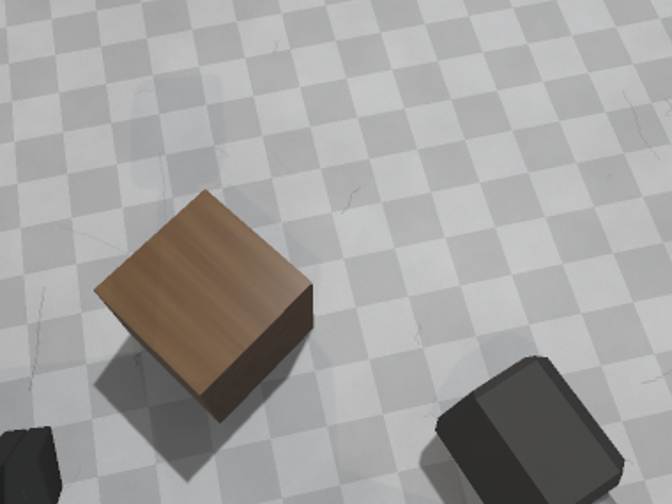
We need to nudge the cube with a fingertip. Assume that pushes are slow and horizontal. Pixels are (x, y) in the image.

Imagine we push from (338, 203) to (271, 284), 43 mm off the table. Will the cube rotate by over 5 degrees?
Yes.
